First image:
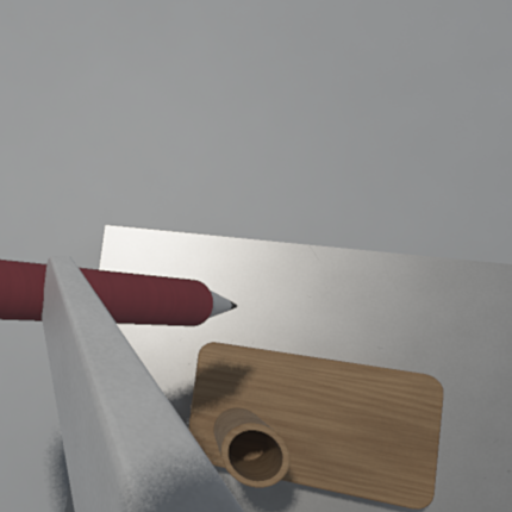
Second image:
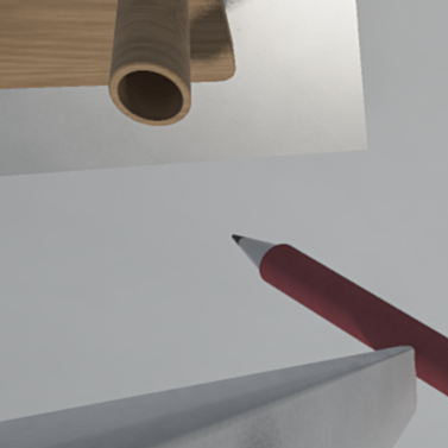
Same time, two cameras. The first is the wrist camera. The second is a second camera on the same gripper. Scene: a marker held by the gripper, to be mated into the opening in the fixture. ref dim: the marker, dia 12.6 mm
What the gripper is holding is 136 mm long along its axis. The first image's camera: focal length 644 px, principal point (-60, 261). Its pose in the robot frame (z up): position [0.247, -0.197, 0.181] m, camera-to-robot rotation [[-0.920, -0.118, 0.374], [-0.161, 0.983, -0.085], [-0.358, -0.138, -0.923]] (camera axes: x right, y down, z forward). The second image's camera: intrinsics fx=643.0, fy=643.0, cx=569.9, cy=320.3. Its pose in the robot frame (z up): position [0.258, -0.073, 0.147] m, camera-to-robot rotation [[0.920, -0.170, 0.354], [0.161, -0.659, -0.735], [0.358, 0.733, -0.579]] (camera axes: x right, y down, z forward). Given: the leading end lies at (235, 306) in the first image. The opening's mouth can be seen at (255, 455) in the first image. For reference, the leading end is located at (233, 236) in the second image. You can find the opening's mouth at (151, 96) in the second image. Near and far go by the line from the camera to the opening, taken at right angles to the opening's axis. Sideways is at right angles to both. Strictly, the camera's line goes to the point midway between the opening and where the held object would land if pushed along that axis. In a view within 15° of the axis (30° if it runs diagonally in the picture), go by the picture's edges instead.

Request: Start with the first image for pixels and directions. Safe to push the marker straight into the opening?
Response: Not yet. Tilt the marker's tail end 34.9° right, pivoting on its leading end. Shift the marker 3 mm right and 42 mm down in the image. Then guide it straight in.
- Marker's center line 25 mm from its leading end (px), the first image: (180, 302)
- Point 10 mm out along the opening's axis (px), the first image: (258, 460)
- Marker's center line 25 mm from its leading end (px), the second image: (289, 270)
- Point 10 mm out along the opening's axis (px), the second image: (150, 117)
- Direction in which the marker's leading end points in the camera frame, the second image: [-0.83, -0.44, 0.35]
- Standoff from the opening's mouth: 9 mm
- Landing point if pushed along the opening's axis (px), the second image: (231, 216)
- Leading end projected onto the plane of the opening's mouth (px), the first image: (233, 308)
